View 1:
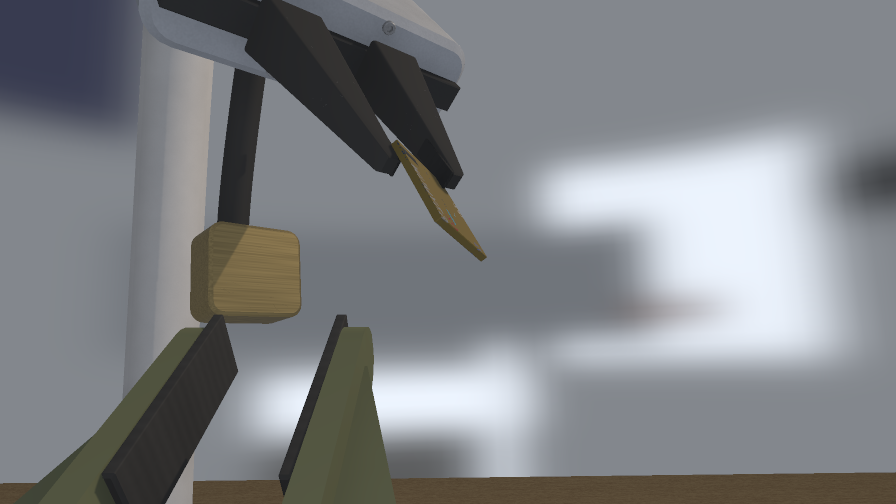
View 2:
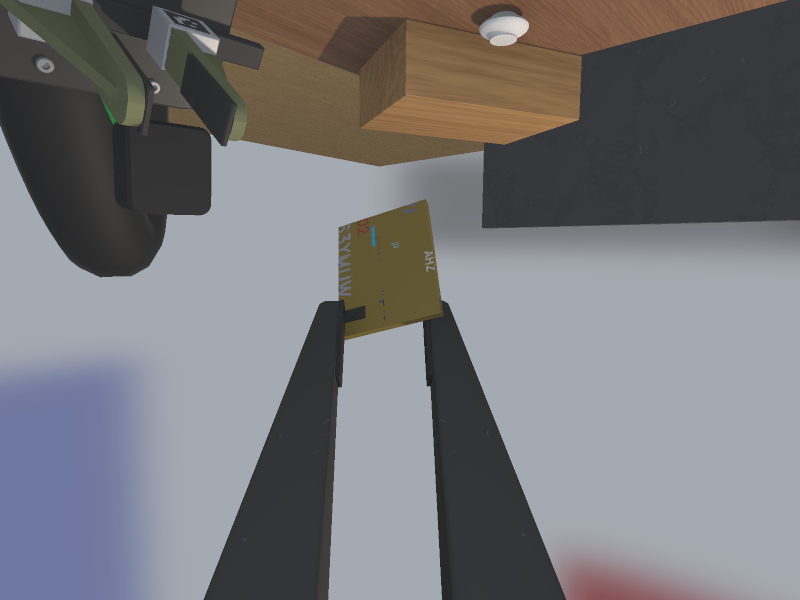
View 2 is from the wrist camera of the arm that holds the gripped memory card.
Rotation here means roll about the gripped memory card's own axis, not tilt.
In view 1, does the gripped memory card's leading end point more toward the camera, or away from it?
Toward
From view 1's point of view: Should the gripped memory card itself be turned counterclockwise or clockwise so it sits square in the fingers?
Counterclockwise
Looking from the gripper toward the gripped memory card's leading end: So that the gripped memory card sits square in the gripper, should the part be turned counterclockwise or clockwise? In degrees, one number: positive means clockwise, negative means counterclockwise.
23
